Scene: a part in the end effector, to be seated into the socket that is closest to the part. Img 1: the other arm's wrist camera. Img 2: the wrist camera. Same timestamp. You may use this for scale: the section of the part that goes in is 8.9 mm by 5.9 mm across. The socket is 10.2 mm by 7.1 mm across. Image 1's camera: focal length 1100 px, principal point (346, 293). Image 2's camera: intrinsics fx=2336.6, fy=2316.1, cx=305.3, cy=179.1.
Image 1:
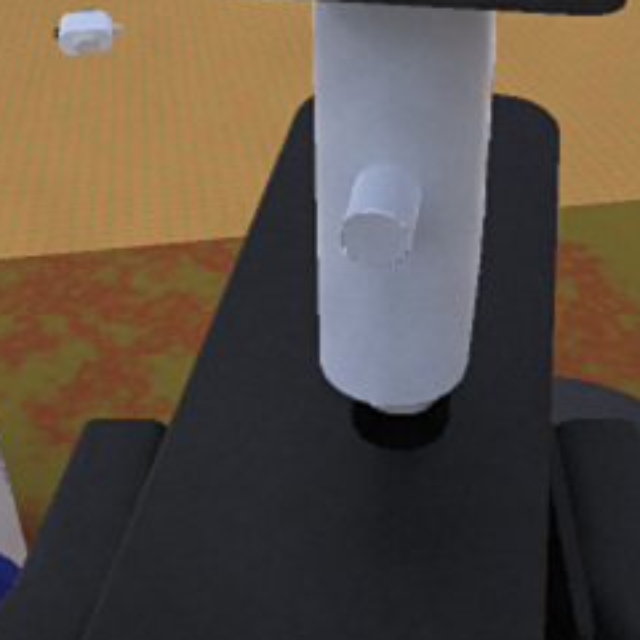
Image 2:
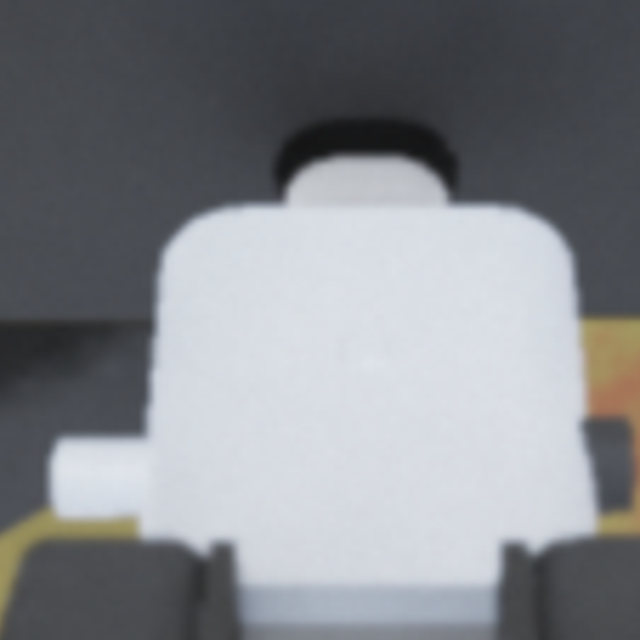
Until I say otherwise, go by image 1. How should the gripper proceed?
It's lined up and straight, so push it straight in.
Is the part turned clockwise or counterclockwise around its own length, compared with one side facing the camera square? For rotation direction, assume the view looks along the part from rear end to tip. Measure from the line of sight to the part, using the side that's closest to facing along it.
Clockwise
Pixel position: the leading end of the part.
(403, 373)
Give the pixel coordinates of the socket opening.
(402, 398)
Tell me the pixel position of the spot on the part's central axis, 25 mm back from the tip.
(411, 65)
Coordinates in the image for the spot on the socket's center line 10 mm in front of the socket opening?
(405, 295)
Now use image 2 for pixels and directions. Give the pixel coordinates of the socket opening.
(366, 174)
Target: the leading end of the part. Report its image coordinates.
(366, 201)
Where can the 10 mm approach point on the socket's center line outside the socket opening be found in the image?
(366, 281)
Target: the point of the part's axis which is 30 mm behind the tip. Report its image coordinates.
(368, 583)
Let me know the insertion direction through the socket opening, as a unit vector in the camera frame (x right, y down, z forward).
[0.02, -0.57, 0.82]
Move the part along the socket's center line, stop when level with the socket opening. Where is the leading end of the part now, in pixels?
(366, 174)
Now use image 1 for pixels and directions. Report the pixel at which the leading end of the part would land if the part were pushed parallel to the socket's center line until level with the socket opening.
(402, 398)
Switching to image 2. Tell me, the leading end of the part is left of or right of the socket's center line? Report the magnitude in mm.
0 mm
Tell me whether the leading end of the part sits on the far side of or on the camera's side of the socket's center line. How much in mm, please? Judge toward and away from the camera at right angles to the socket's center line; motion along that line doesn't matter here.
0 mm
